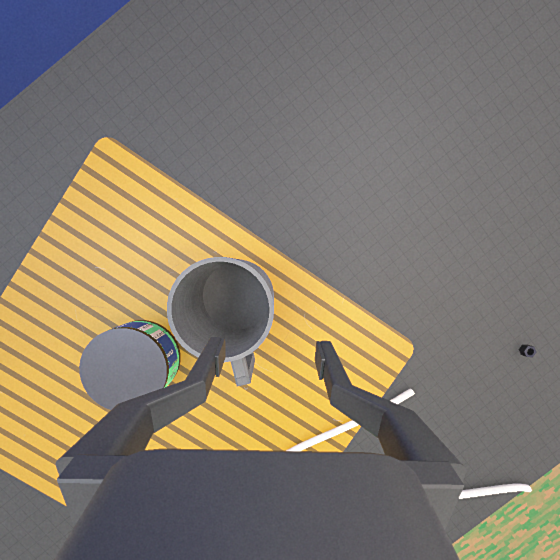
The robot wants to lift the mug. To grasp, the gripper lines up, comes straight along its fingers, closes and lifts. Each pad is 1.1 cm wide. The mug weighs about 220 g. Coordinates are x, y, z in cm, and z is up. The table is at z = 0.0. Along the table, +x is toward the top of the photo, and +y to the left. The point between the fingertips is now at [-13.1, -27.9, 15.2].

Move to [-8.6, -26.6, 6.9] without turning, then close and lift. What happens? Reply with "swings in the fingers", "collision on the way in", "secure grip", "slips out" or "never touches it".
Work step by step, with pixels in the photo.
Open fingertips: [229, 259] and [282, 261]
Their height above the table: 6.9 cm
Way in: a finger hits the mug at [215, 262].
Answer: collision on the way in

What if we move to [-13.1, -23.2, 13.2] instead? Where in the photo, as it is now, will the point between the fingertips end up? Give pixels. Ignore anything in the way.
[188, 337]

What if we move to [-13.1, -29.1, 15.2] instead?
[296, 348]
